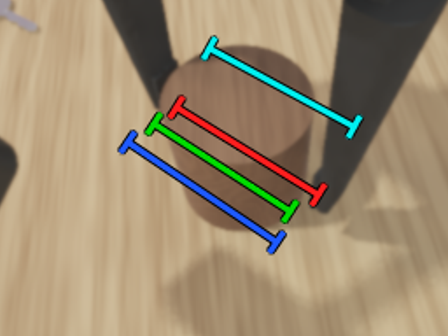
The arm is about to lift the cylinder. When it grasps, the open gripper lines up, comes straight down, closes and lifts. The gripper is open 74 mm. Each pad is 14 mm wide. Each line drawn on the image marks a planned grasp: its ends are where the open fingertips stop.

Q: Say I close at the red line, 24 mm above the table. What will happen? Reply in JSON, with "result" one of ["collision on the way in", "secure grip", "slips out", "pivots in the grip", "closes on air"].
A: {"result": "secure grip"}
